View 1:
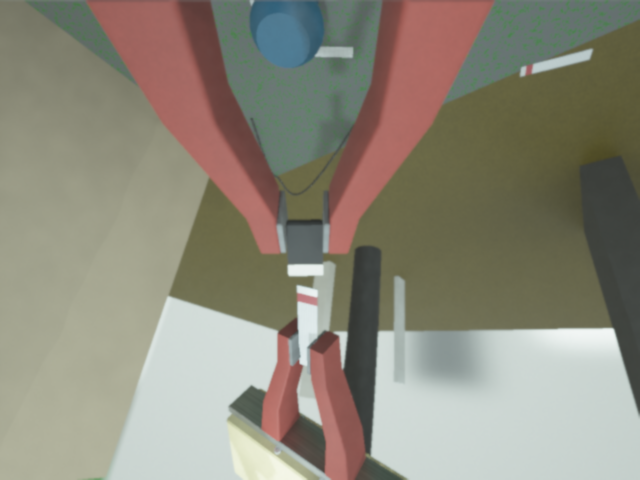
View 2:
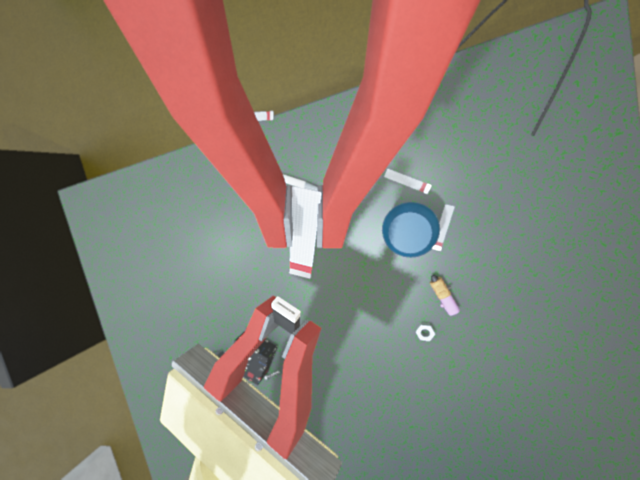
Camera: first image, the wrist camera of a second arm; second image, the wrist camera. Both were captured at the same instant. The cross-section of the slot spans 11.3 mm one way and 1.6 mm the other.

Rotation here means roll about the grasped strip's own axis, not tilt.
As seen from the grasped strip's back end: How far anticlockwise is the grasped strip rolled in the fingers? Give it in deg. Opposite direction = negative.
-14
